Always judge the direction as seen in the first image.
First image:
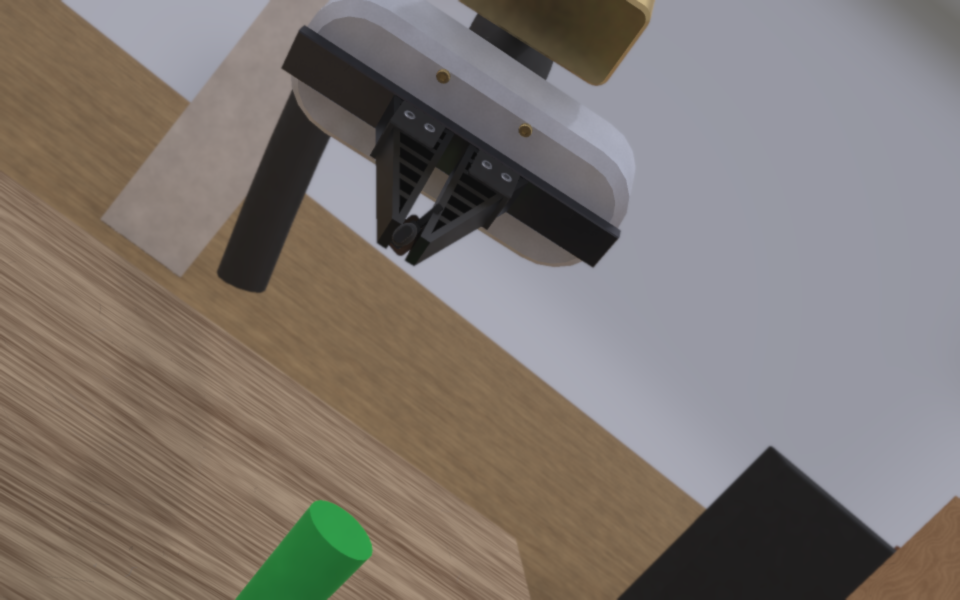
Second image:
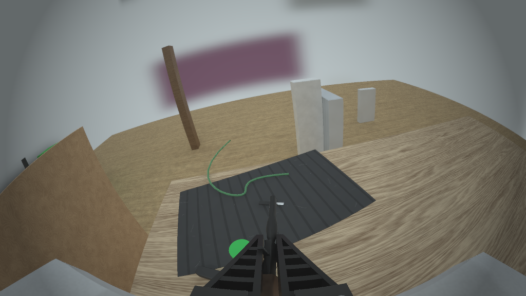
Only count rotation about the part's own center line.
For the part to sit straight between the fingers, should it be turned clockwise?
no
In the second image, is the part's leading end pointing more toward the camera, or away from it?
away
